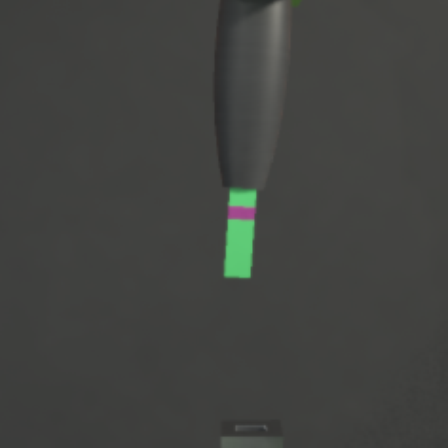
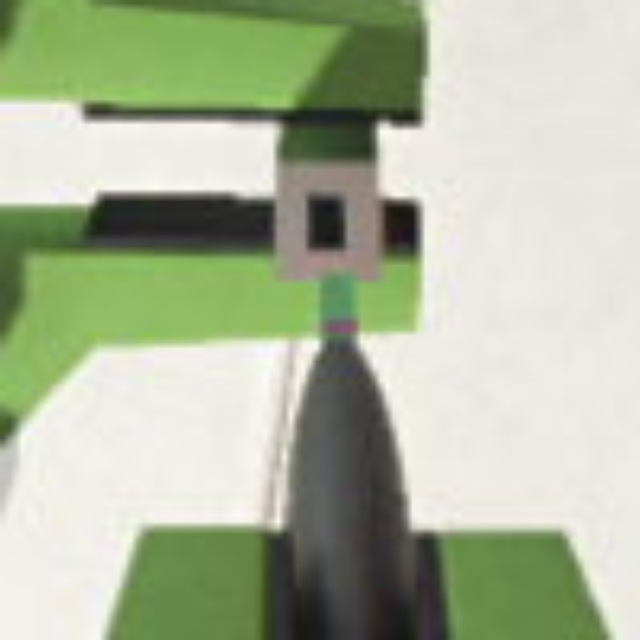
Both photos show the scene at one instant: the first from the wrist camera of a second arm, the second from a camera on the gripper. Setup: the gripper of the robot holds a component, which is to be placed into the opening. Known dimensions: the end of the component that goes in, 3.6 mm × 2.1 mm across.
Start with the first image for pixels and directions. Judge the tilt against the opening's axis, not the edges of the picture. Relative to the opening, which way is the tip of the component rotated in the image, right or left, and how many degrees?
Left, 4 degrees

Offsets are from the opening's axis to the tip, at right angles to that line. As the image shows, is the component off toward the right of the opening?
No

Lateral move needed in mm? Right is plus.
2.2 mm
